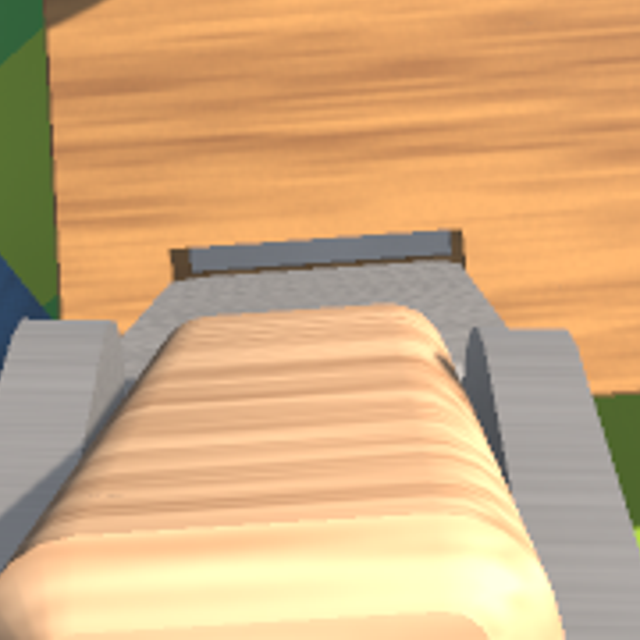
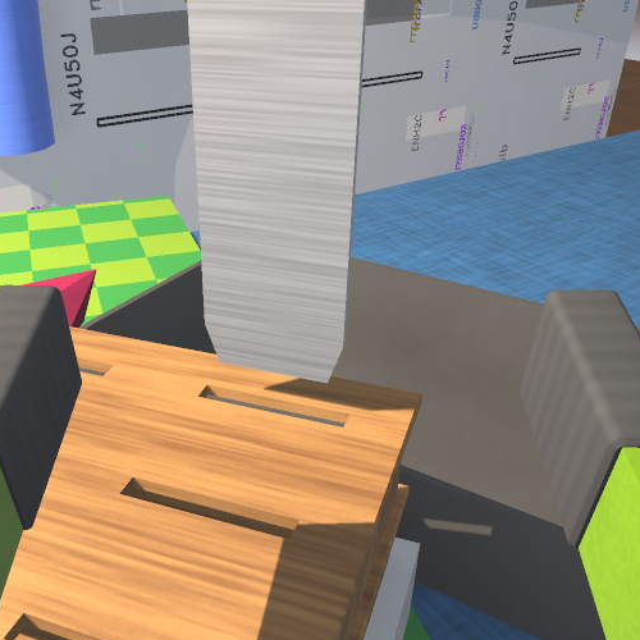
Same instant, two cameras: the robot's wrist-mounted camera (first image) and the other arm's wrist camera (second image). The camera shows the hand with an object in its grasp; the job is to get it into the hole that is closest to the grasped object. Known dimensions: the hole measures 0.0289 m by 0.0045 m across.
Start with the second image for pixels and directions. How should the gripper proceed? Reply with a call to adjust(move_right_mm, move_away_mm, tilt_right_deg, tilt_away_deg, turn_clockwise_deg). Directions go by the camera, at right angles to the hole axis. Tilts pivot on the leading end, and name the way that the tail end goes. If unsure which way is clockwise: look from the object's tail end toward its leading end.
adjust(-0.1, -0.3, 0, 0, 0)
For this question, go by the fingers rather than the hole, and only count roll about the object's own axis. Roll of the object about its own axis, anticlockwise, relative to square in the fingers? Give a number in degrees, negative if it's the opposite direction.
5
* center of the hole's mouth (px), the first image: (316, 262)
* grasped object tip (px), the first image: (315, 273)
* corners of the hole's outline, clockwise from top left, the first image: (168, 249), (462, 228), (467, 276), (171, 296)
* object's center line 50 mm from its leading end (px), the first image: (308, 343)
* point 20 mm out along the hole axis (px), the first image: (313, 283)
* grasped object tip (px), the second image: (273, 371)
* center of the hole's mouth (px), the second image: (272, 405)
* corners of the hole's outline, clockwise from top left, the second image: (207, 384), (349, 414), (343, 427), (197, 396)
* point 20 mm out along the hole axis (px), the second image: (272, 310)
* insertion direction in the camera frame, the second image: [0.02, 0.84, 0.54]
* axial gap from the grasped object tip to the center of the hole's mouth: 7.3 mm
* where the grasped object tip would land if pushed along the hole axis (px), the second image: (272, 404)
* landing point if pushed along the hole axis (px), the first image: (316, 266)
